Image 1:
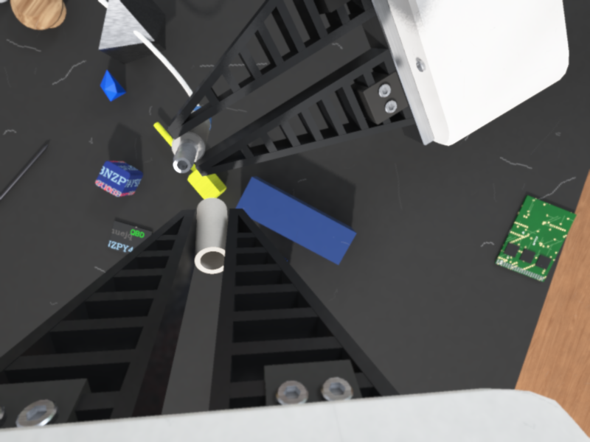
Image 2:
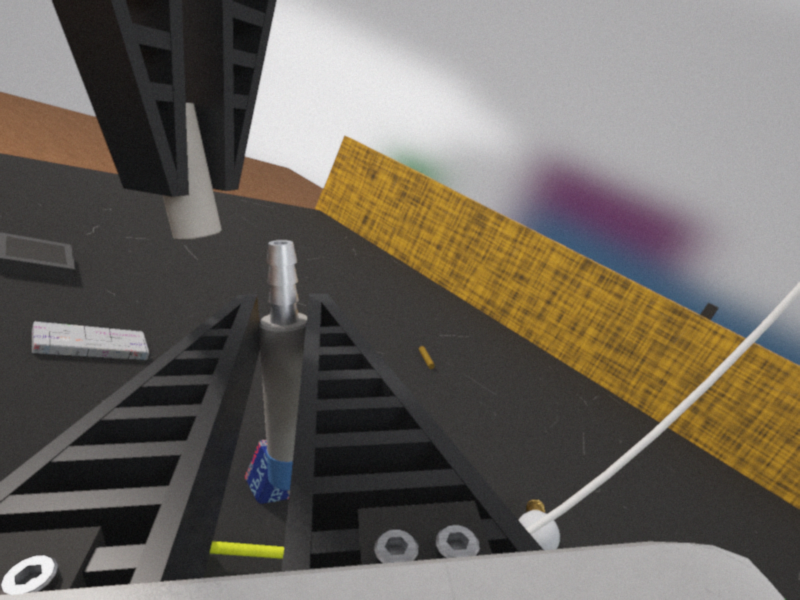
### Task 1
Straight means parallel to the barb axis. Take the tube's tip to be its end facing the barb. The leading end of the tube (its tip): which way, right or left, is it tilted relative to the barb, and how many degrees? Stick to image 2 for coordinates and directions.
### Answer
Right, 7°
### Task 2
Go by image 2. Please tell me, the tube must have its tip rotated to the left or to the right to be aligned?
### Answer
To the left.
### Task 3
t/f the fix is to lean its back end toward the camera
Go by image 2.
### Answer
true
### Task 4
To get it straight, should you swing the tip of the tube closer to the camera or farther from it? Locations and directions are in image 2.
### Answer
farther
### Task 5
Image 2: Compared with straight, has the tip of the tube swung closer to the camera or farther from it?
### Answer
closer
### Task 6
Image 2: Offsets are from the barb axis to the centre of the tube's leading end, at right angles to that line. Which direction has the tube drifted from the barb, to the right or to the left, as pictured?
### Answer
It has drifted to the left.
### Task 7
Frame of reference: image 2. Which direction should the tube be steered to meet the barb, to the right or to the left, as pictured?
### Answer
It should be steered to the right.
